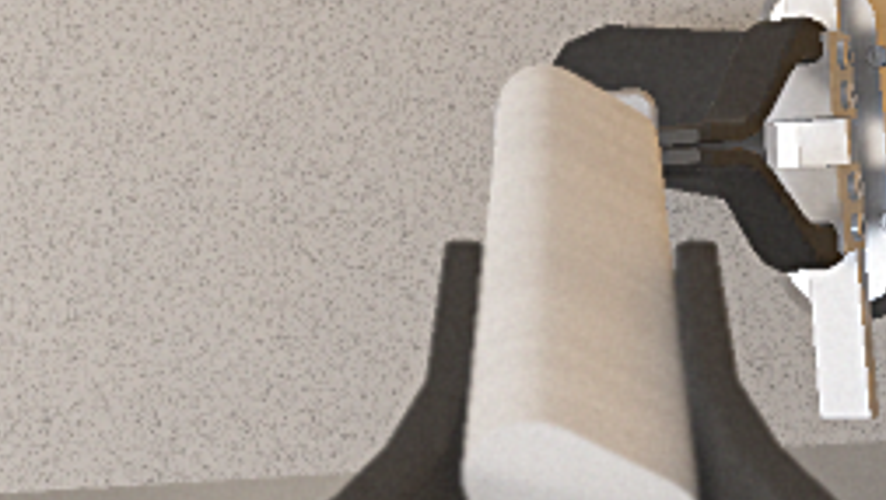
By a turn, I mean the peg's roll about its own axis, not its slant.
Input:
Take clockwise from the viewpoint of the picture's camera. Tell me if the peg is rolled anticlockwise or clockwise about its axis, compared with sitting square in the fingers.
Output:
clockwise

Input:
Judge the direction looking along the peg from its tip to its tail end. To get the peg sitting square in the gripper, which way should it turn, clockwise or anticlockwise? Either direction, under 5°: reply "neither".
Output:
clockwise
